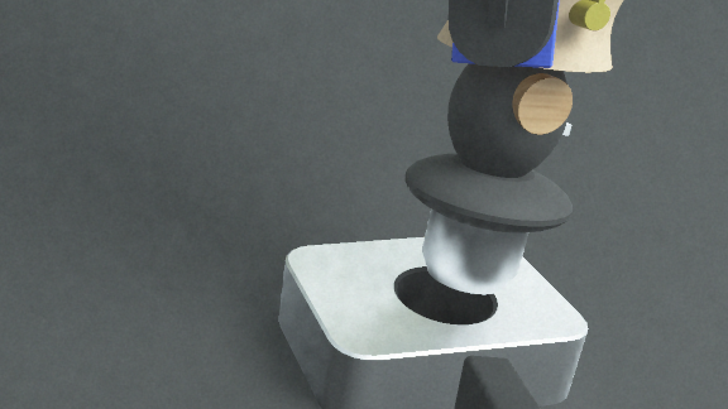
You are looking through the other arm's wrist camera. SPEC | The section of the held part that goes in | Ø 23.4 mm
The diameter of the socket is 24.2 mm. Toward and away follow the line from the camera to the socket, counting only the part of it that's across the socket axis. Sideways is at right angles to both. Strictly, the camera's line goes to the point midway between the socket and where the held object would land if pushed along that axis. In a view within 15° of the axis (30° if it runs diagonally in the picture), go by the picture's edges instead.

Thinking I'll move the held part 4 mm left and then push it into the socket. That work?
Not yet. Swing the held part's upper end 9° to the near side, pivoting on its lower end. Then make that move, and push it straight in.
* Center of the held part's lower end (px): [464, 277]
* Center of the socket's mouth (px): [445, 294]
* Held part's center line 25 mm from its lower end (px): [488, 185]
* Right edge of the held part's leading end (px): [502, 286]
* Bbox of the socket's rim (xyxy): [397, 268, 493, 322]
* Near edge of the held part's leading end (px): [462, 291]
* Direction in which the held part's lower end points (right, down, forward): [-0.11, 0.94, 0.33]
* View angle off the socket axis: 57°
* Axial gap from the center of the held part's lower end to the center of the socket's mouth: 6 mm
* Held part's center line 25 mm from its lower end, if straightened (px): [484, 190]
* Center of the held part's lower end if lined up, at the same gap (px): [449, 273]
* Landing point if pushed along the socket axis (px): [460, 297]
